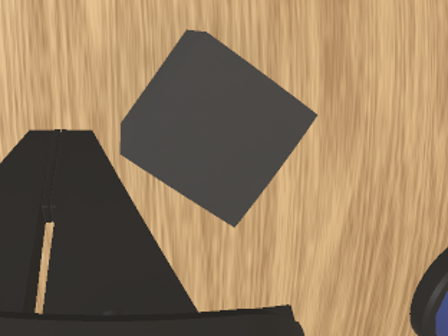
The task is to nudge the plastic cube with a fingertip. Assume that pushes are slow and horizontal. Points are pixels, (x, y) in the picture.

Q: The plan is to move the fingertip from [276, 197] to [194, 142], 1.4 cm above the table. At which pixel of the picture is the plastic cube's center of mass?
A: [209, 120]

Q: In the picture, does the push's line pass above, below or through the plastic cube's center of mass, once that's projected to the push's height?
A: Below it

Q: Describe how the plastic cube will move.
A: It slides, and turns clockwise by about 35° (seen from above).
